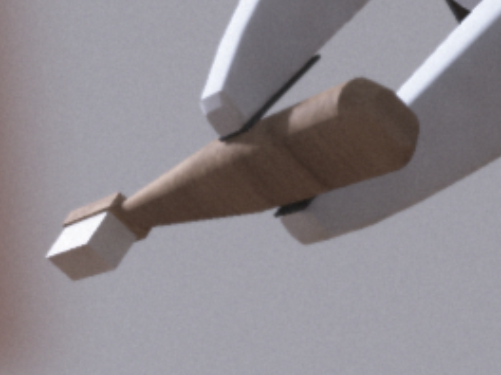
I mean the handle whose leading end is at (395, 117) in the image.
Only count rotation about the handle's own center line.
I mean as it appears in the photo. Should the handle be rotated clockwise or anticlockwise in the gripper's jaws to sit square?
Clockwise
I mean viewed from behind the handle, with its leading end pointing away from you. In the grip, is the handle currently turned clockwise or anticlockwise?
Clockwise
